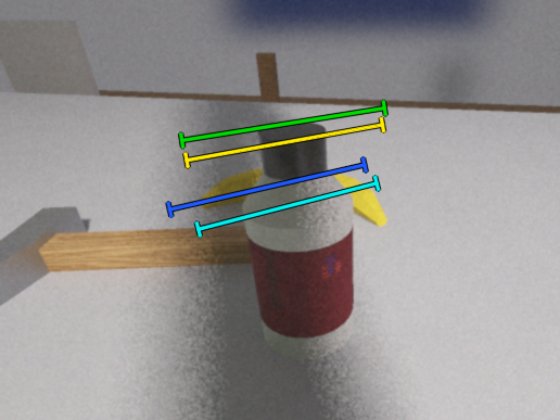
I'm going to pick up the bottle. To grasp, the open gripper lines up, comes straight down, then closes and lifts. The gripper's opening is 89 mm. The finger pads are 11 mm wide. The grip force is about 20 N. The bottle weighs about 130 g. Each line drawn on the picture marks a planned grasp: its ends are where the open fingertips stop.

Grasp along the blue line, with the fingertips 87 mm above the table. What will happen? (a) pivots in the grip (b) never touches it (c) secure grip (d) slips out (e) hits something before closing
c
